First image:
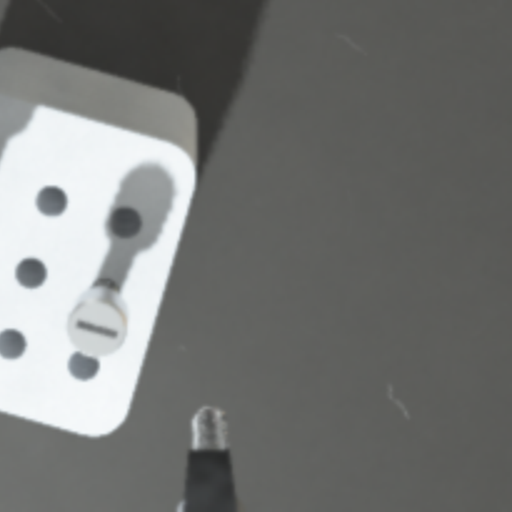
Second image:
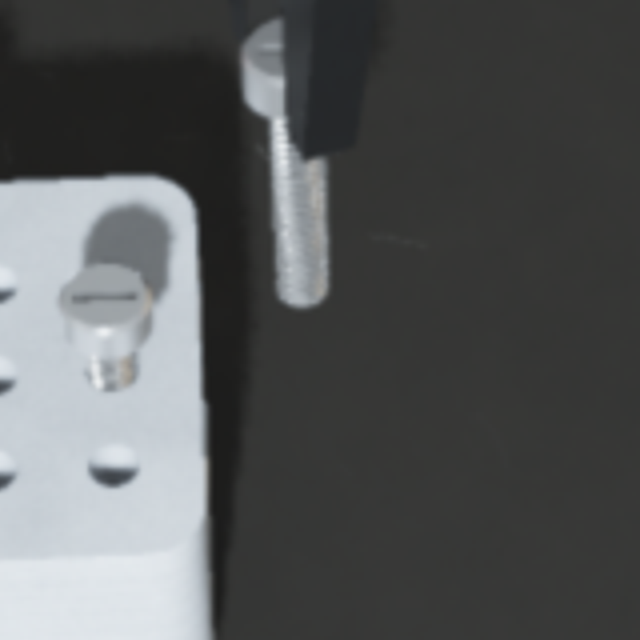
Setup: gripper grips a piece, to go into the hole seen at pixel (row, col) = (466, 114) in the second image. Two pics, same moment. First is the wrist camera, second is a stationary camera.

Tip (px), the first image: (210, 421)
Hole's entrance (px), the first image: (83, 365)
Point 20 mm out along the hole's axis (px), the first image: (69, 429)
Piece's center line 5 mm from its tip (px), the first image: (210, 437)
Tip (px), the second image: (302, 289)
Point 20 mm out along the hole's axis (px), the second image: (101, 350)
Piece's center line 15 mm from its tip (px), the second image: (299, 184)
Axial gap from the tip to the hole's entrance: 19.7 mm
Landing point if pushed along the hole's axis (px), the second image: (303, 405)
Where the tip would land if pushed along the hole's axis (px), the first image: (209, 359)
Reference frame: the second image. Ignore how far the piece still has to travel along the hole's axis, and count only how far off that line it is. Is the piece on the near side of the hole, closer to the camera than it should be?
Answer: No
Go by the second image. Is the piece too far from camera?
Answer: Yes
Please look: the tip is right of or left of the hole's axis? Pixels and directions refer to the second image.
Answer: Right
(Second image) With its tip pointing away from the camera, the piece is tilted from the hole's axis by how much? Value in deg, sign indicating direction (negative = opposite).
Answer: -4
